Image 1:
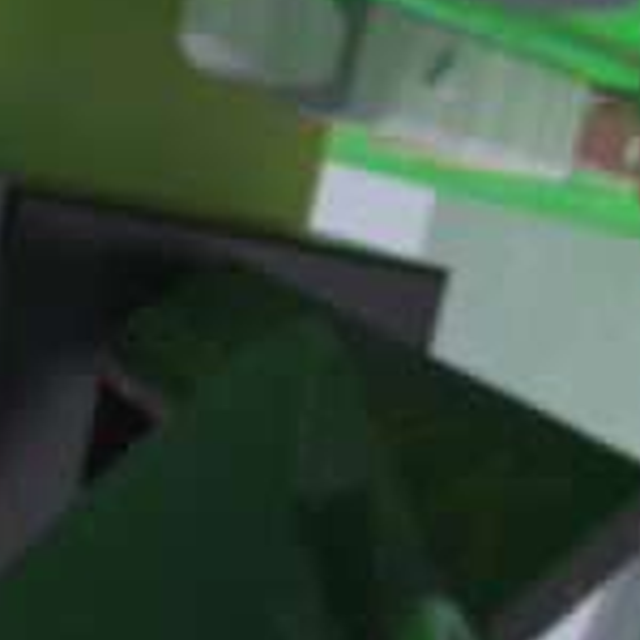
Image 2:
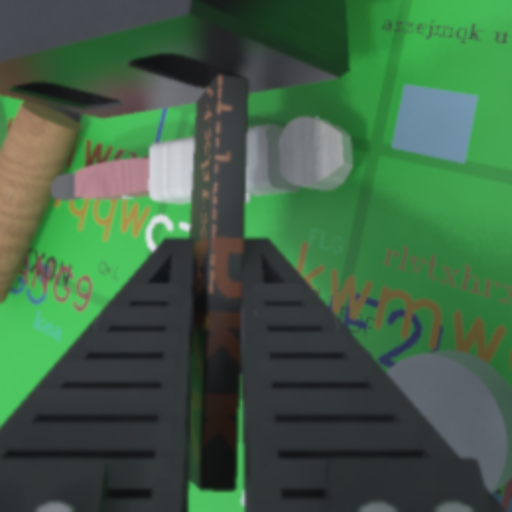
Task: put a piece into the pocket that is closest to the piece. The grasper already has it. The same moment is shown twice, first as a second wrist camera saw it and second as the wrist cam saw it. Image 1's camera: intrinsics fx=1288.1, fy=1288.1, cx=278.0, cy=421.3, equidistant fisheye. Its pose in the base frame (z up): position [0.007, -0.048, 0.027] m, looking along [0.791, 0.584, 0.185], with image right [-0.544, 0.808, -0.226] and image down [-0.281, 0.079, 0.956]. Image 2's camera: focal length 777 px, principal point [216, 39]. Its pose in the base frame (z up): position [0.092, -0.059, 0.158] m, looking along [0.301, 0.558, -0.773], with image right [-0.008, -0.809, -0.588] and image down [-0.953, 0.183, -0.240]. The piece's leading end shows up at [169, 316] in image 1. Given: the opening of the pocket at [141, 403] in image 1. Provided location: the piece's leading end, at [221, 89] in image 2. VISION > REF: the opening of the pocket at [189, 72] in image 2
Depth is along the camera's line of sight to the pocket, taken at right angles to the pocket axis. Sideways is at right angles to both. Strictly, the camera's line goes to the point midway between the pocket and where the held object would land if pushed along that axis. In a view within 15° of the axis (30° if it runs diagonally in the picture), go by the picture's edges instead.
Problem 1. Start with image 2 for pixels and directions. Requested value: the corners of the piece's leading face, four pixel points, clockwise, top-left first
[217, 73], [250, 76], [224, 104], [195, 101]
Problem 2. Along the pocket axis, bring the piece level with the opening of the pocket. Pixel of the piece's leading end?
[221, 84]
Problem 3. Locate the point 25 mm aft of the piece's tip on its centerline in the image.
[215, 228]
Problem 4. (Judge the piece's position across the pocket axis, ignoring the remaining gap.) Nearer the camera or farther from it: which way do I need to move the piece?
Nearer the camera.
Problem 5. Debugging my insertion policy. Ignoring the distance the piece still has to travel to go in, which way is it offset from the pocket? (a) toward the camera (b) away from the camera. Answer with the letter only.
b
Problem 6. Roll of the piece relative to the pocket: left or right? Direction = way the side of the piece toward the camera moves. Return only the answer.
right
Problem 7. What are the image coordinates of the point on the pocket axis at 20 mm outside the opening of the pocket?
[189, 188]
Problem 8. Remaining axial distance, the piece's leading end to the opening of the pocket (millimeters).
1.1 mm
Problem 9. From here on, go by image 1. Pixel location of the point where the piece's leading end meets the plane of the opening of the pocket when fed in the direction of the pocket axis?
[165, 314]
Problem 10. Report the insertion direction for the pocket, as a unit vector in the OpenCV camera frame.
[-0.54, -0.28, 0.79]
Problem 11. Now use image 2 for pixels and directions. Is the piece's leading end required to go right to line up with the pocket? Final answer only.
no
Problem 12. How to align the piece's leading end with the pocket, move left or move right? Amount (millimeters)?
5.6 mm left
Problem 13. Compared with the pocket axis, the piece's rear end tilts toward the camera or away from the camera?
toward
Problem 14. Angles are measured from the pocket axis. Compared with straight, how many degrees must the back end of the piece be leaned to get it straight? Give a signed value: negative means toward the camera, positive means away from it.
+3°
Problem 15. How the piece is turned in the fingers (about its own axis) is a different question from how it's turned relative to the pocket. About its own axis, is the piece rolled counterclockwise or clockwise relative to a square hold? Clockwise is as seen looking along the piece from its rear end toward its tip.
clockwise
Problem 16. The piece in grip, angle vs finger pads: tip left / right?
right
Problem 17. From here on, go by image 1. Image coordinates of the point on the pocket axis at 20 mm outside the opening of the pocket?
[235, 458]
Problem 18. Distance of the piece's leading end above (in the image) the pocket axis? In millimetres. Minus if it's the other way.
9.8
